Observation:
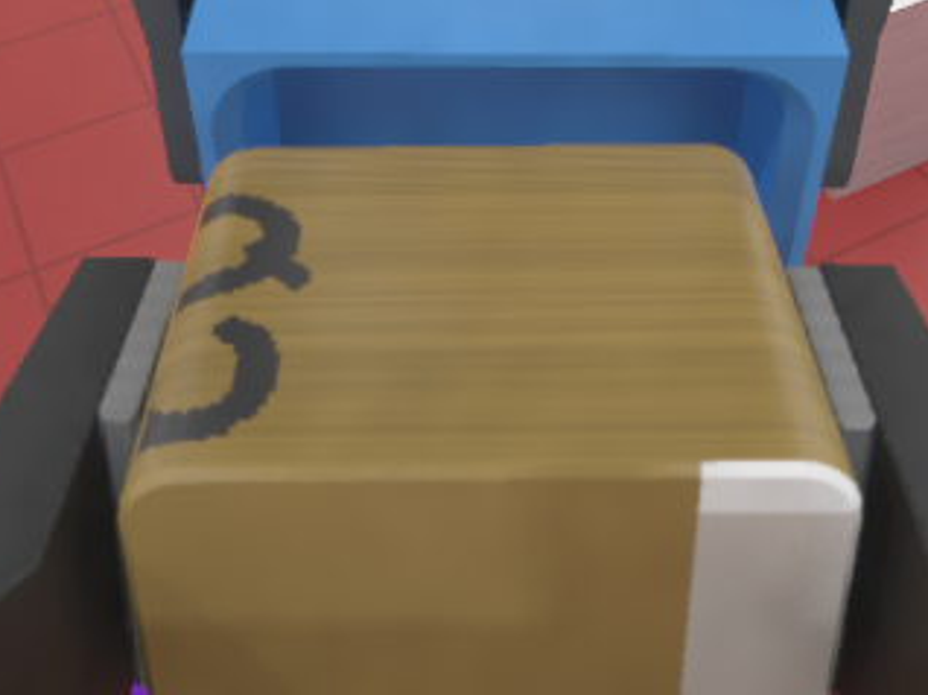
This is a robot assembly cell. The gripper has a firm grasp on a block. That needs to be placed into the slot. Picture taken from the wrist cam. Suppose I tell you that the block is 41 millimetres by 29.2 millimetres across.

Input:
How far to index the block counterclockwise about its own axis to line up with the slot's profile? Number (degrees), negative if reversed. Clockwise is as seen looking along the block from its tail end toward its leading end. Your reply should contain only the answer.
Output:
0
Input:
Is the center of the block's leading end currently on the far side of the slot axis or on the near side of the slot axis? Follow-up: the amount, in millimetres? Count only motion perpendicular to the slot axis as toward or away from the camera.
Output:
near side, 0.7 mm
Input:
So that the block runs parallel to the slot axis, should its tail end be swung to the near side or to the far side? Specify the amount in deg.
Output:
far side, 12°
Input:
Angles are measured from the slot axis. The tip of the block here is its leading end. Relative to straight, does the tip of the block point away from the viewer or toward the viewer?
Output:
away
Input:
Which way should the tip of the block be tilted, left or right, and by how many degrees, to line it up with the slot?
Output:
Right, 2 degrees
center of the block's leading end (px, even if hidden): (480, 296)
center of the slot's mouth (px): (510, 226)
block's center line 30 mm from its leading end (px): (489, 624)
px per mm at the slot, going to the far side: 8.0
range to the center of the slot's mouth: 11.7 cm
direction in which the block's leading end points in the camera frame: [-0.01, -0.45, 0.89]
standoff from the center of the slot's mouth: 8.0 mm
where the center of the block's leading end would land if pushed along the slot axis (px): (480, 221)
